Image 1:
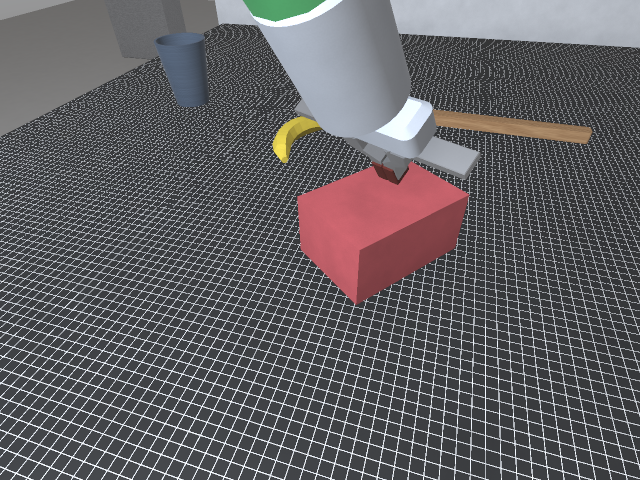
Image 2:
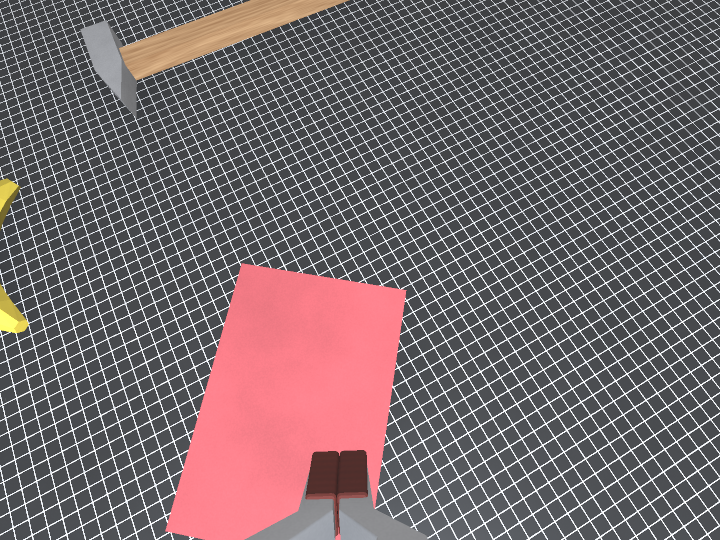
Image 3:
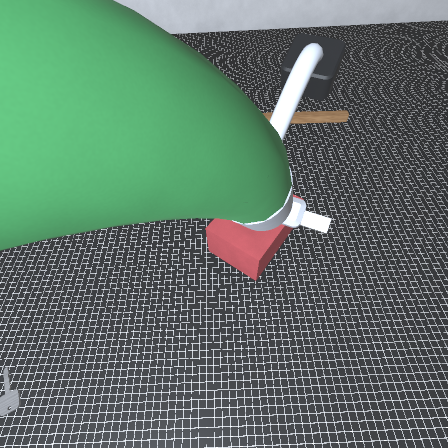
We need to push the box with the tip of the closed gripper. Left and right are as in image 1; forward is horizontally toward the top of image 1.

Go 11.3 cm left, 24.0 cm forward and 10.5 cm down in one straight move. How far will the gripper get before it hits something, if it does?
About 24.3 cm
